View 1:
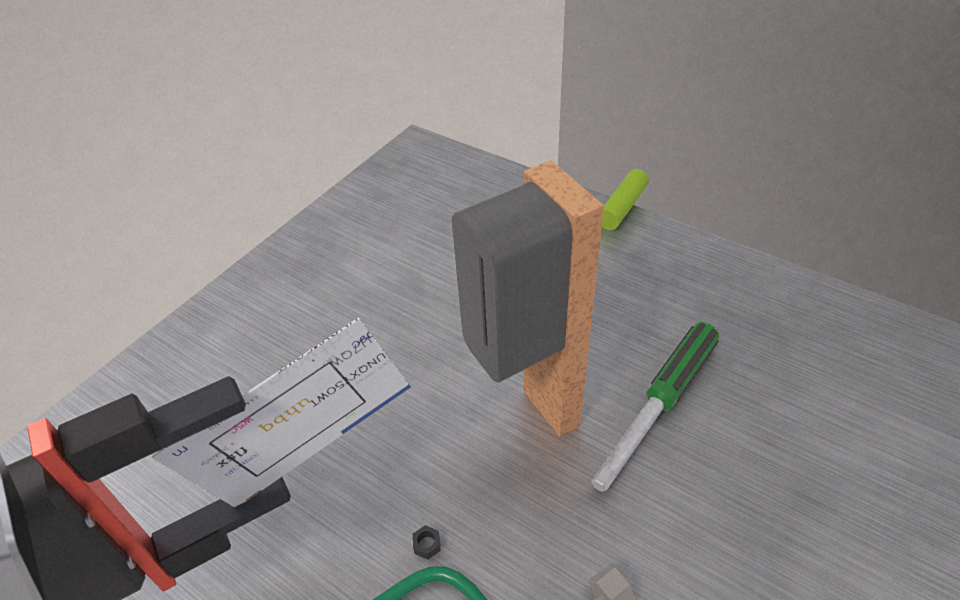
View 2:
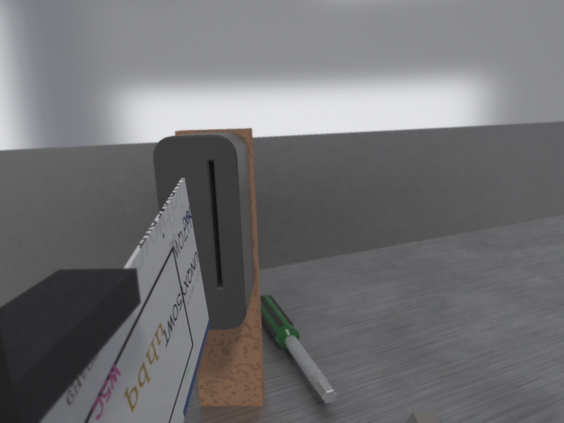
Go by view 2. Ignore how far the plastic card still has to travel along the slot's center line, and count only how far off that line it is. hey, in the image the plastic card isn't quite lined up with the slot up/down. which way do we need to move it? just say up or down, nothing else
down

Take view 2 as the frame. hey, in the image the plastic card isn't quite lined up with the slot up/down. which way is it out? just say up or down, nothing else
up

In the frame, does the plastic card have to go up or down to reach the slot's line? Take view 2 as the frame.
It has to go down in the frame.

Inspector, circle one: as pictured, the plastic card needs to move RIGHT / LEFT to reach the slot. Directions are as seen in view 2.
Left

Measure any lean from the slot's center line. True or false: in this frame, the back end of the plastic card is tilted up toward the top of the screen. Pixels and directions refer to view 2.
False

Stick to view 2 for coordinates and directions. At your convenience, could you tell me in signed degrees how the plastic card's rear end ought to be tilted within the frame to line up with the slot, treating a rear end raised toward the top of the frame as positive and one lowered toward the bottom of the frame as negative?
+15°
